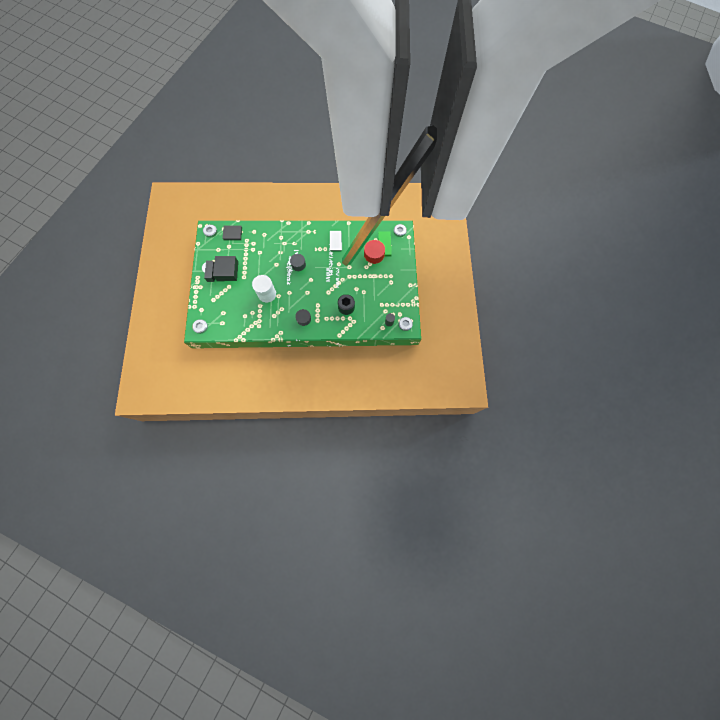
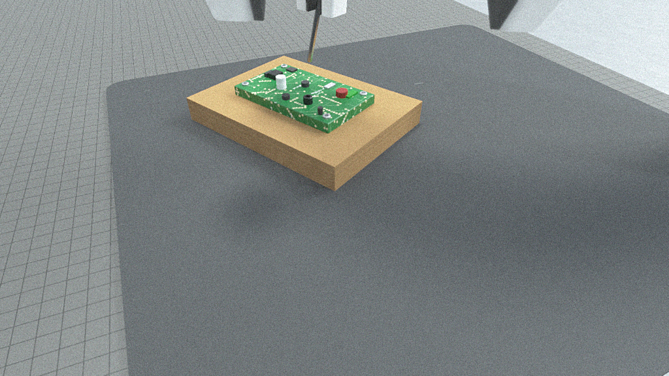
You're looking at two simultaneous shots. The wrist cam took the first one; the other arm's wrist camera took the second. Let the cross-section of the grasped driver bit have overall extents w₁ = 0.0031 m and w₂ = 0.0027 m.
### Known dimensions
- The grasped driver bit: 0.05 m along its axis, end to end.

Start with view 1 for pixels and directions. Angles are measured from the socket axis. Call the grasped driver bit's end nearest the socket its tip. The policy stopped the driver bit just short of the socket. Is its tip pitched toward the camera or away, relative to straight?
Its tip is pitched away from the camera.
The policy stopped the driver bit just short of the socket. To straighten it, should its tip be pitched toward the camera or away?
Its tip should be pitched toward the camera.
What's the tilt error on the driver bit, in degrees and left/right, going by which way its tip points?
18° left
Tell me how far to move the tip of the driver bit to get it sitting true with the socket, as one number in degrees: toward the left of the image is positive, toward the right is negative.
-18°
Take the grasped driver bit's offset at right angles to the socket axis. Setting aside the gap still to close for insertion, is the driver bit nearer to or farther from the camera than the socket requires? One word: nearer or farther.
farther
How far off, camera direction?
2 mm too far from the camera.
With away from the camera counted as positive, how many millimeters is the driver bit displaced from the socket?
2 mm
